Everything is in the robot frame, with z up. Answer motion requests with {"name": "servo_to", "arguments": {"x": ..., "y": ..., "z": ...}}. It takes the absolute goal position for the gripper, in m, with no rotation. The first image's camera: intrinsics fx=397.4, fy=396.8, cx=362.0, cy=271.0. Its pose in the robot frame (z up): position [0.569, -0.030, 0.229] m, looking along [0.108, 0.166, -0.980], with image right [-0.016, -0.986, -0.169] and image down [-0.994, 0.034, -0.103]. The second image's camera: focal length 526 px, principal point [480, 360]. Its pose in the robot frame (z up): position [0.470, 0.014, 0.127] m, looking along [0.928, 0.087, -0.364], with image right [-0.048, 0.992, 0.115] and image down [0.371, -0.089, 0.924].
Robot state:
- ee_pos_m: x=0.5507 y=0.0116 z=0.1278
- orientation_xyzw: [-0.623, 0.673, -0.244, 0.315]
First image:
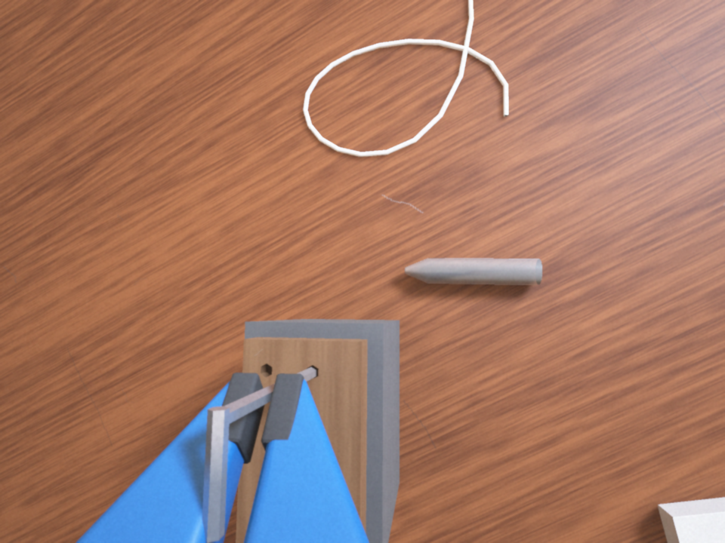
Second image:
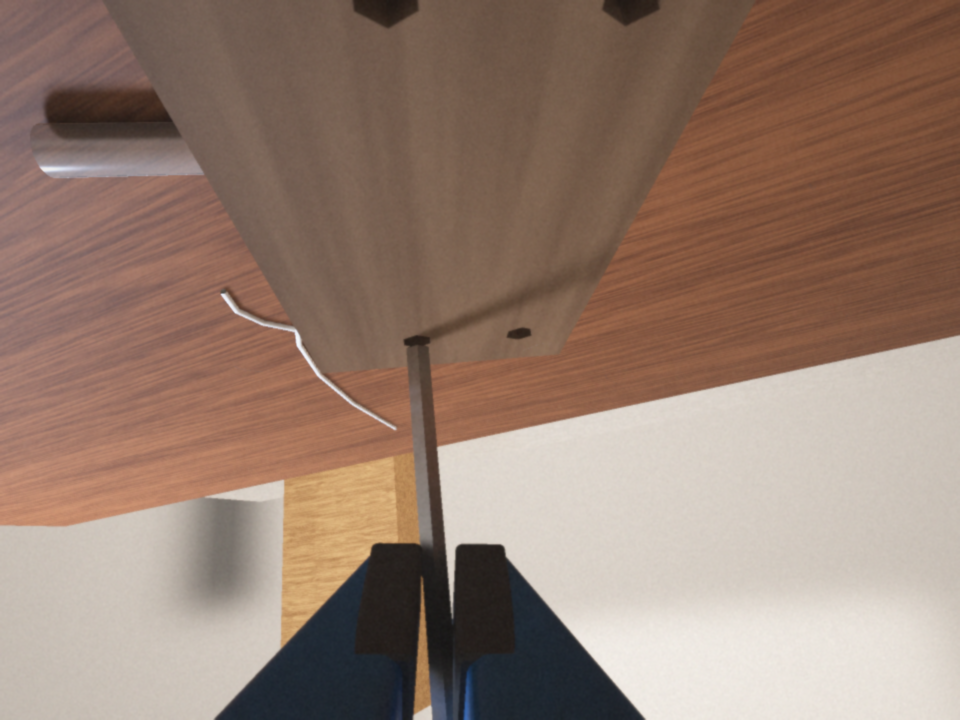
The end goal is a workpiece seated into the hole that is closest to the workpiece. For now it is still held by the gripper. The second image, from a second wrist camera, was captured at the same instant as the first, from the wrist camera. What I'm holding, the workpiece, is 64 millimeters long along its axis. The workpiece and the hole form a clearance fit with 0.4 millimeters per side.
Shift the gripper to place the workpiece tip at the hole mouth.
{"name": "servo_to", "arguments": {"x": 0.5508, "y": 0.0116, "z": 0.1264}}
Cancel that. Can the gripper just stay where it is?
{"name": "servo_to", "arguments": {"x": 0.5507, "y": 0.0116, "z": 0.1278}}
